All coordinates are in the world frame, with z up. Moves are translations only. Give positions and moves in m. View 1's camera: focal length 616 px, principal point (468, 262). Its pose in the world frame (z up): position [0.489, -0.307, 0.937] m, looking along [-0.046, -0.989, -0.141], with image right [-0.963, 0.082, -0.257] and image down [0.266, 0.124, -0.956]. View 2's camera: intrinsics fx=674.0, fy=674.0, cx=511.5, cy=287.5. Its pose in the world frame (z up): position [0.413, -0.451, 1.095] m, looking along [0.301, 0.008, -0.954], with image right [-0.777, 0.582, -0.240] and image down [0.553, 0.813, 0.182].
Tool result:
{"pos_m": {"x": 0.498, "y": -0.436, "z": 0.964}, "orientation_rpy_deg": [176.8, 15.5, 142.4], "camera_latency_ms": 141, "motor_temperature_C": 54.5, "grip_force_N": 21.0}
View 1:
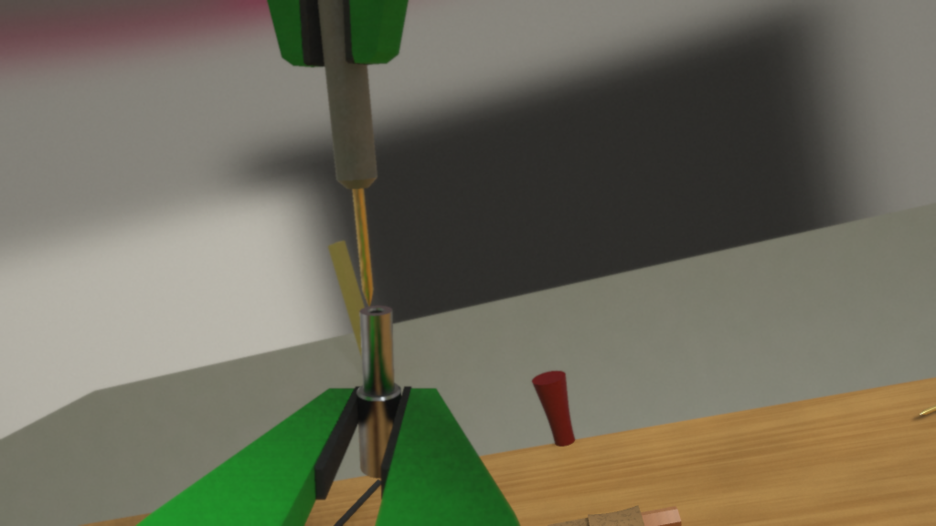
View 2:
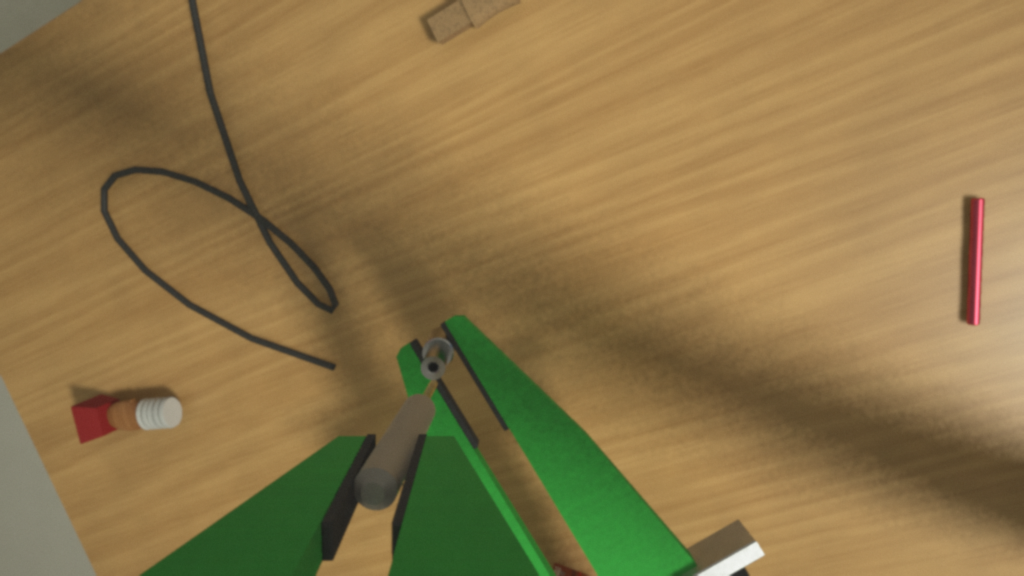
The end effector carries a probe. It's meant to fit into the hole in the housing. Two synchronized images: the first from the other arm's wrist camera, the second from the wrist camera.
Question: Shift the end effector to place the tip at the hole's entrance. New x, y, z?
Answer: {"x": 0.497, "y": -0.439, "z": 0.962}
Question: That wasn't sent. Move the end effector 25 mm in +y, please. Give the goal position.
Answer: {"x": 0.498, "y": -0.411, "z": 0.964}
